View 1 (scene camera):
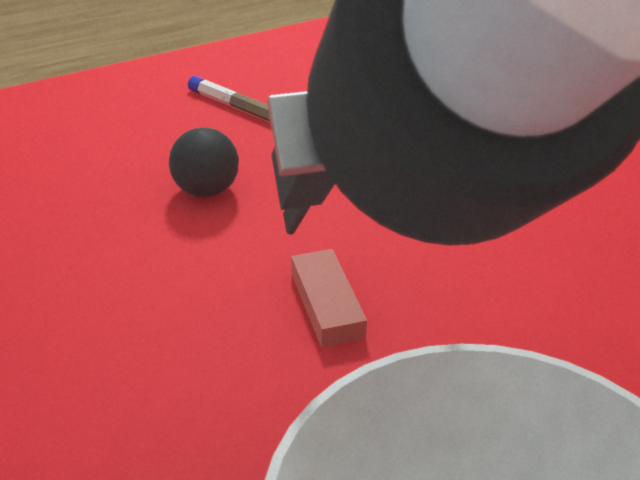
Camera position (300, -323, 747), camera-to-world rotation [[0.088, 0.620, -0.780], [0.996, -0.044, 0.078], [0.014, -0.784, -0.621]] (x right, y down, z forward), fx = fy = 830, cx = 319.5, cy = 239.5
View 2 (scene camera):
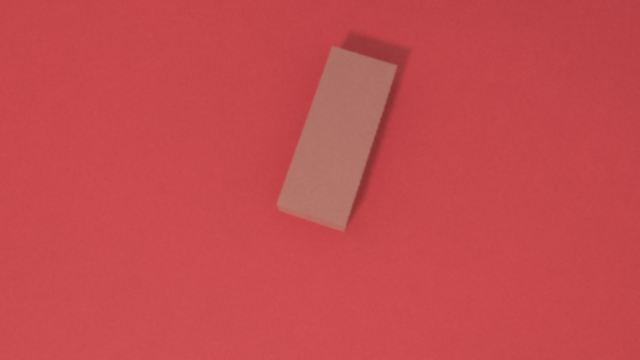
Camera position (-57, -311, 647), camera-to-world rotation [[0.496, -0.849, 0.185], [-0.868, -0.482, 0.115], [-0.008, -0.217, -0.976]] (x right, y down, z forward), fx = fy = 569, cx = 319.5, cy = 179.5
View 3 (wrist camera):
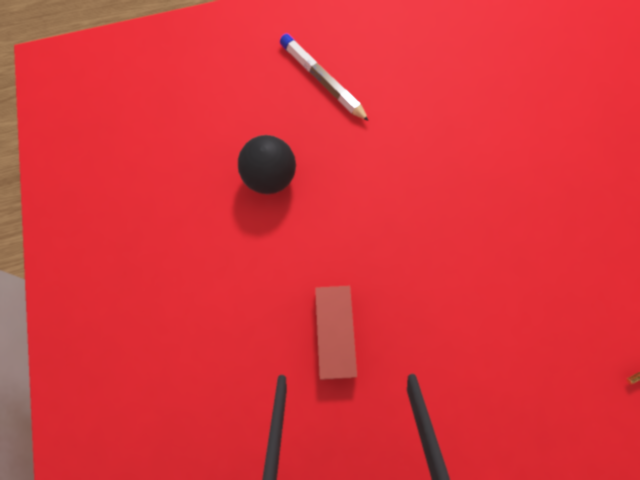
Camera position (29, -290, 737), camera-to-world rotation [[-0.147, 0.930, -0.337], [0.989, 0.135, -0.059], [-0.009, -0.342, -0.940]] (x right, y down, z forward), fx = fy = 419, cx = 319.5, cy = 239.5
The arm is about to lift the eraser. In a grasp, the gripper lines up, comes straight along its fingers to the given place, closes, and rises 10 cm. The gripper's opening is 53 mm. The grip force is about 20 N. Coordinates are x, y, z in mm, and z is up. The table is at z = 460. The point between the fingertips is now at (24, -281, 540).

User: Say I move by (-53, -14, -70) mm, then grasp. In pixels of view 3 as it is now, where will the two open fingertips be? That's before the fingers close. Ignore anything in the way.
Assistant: (289, 295) and (371, 295)

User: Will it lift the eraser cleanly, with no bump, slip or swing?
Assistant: Yes

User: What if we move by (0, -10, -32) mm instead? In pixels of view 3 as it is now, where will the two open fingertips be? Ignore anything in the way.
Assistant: (272, 381) and (375, 380)
